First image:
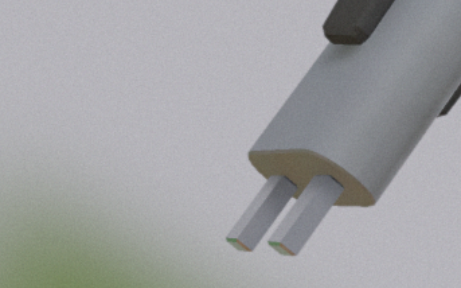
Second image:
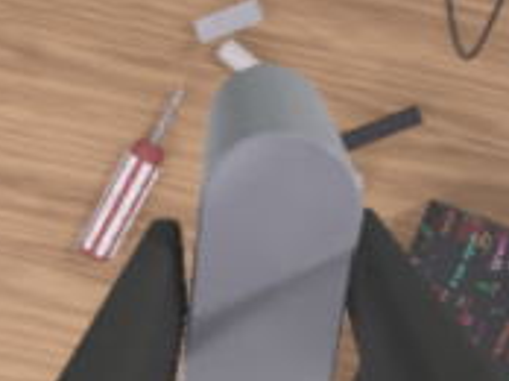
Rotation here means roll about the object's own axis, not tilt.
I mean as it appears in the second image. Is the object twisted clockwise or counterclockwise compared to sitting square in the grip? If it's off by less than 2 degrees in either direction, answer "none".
clockwise
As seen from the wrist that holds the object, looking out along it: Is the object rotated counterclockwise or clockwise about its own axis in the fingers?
clockwise
